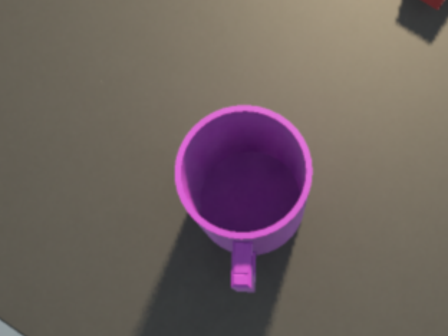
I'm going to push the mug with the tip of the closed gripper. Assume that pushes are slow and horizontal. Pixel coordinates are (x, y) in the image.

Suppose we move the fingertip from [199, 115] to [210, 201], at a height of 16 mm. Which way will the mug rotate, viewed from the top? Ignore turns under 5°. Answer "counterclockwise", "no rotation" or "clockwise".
counterclockwise
